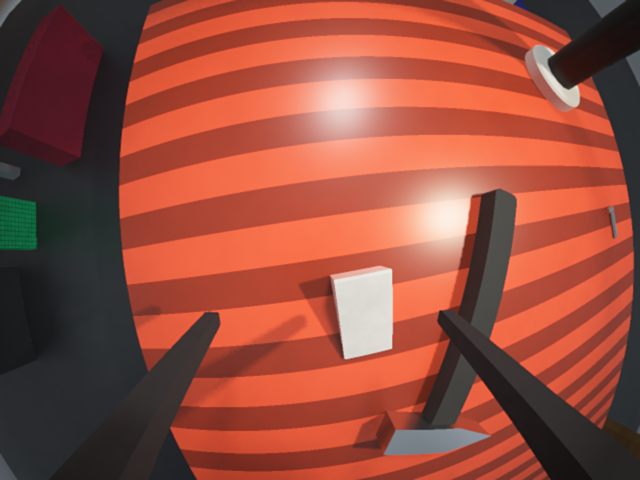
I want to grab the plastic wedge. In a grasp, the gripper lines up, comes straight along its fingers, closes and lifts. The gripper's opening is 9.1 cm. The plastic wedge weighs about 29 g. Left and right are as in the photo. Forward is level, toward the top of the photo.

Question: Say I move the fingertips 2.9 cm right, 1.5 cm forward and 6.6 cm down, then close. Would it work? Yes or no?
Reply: Yes

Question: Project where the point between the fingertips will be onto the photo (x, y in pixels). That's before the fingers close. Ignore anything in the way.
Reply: (368, 268)

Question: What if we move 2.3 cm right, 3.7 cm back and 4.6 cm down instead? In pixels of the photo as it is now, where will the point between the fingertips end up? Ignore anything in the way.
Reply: (362, 356)

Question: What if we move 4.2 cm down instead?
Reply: (325, 300)

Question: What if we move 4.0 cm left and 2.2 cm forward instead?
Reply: (231, 265)

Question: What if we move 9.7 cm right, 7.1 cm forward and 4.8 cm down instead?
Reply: (469, 184)

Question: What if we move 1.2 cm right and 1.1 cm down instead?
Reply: (358, 313)

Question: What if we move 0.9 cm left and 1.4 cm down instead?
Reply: (310, 314)

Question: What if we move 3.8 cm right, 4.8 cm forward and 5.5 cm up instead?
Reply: (517, 165)
